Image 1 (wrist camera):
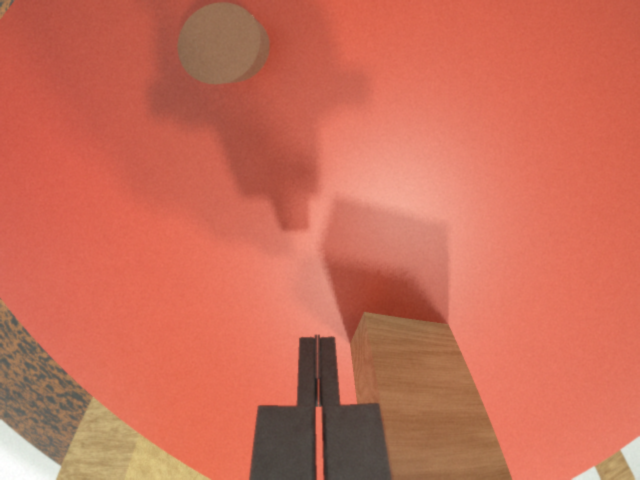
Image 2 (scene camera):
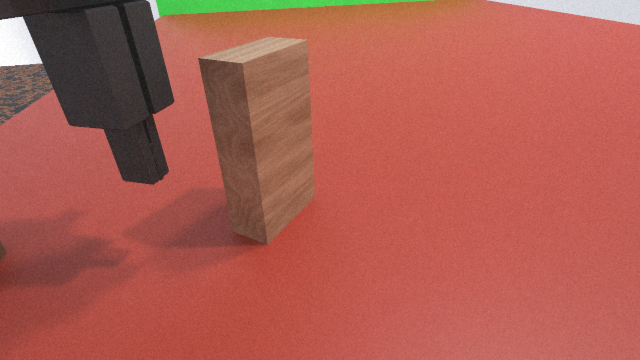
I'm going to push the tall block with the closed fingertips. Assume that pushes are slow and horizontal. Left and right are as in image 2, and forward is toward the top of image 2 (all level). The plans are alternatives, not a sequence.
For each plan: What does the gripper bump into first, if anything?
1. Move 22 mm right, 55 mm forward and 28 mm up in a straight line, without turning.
Nothing
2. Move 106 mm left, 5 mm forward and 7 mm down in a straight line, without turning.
Nothing
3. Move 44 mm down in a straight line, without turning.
Nothing
